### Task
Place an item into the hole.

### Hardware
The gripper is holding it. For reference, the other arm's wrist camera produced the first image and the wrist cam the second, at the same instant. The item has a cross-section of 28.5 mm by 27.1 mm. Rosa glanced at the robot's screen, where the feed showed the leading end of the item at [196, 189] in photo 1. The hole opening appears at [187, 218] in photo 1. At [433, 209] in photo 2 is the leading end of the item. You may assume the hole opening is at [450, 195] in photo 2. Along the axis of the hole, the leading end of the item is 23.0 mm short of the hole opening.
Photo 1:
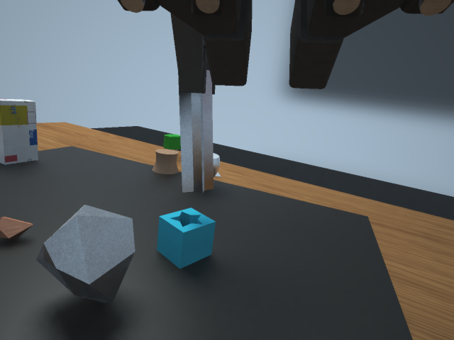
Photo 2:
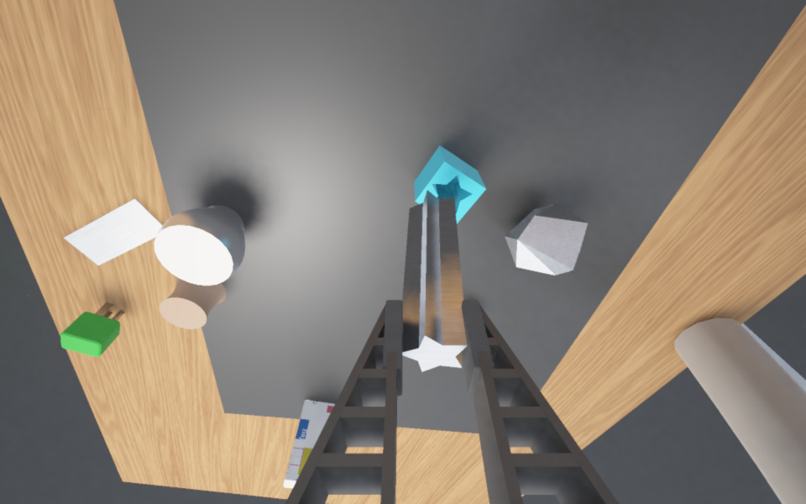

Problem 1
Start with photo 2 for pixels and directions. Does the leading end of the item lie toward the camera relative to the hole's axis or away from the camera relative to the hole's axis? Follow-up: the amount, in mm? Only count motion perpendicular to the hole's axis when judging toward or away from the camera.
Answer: toward, 4.8 mm
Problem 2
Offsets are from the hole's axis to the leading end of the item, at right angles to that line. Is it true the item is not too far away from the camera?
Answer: Yes
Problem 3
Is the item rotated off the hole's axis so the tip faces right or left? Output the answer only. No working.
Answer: right
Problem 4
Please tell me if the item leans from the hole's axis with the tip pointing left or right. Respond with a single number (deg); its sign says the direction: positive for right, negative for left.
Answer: 6
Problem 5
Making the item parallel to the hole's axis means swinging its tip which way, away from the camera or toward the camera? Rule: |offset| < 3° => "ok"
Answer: away
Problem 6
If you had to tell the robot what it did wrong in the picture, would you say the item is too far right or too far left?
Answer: I'd say it's too far left.
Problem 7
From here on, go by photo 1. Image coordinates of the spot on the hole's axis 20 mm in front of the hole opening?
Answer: [189, 197]
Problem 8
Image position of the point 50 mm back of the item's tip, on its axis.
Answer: [195, 131]
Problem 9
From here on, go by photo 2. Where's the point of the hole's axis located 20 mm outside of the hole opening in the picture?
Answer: [454, 209]
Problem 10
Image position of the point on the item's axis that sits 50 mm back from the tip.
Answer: [434, 267]
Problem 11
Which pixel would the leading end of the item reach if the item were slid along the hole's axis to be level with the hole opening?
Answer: [430, 193]
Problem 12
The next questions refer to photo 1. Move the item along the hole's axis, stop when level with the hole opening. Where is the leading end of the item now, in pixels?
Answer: [194, 213]
